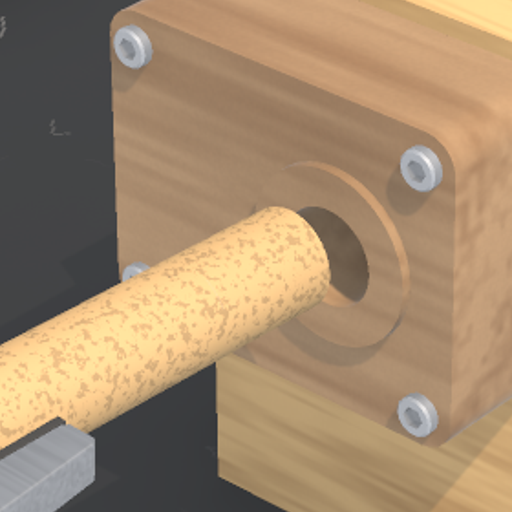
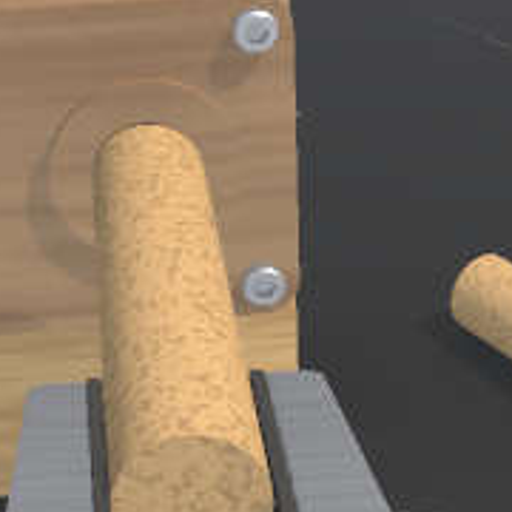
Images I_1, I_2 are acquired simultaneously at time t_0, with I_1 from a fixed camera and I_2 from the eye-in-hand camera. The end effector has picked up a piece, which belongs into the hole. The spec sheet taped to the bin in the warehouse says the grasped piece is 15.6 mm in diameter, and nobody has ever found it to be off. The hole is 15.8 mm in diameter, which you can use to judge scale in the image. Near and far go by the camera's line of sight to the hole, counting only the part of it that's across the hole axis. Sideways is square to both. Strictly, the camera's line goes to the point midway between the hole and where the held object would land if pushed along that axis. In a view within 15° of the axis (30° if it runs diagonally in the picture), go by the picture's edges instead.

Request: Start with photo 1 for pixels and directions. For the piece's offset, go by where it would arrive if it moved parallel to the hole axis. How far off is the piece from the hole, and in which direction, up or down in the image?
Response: 3 mm up
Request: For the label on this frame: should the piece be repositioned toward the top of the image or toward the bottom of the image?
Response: Bottom
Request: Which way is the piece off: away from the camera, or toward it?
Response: toward
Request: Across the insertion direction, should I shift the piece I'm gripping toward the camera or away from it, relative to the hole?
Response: I should shift it away from the camera.
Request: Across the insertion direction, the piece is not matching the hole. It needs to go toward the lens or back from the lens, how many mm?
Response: Back from the lens, 2 mm.
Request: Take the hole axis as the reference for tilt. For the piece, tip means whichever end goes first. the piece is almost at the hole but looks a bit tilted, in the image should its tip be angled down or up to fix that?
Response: its tip should be angled up.
